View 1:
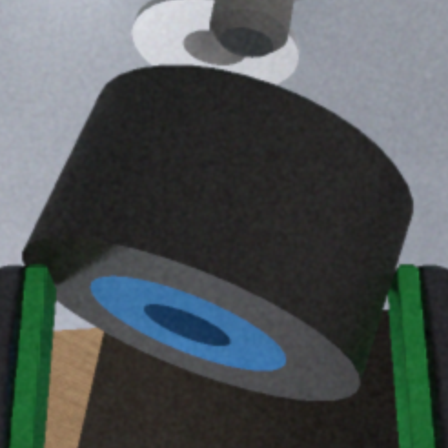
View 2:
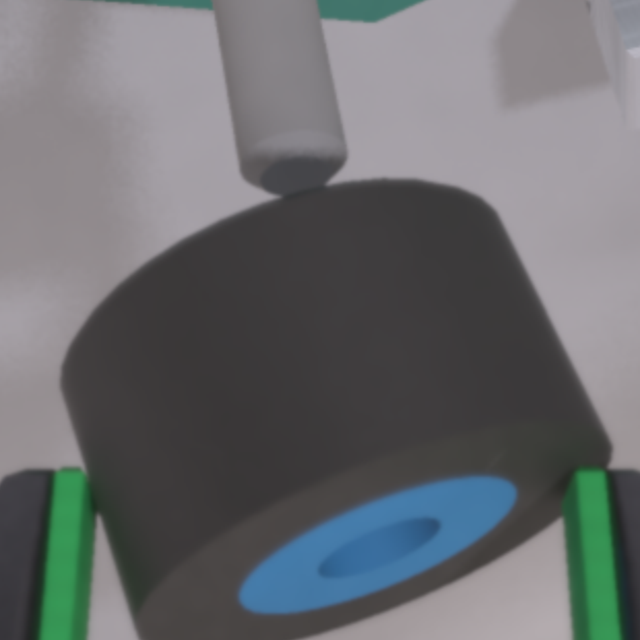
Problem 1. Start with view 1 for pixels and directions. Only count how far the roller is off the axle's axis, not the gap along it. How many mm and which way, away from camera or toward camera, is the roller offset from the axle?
1.6 mm away from the camera.

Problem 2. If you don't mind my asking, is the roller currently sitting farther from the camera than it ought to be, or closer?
farther

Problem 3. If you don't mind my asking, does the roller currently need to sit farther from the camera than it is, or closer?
closer

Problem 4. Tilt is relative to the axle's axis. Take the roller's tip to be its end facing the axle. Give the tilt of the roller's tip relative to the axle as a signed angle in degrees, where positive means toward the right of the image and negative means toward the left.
+11°

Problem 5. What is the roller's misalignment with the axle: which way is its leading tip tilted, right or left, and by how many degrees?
Right, 11 degrees

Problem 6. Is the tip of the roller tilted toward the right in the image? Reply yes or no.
yes

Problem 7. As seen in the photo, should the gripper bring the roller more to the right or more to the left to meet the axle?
It should bring it more to the left.

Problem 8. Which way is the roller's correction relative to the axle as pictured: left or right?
Left
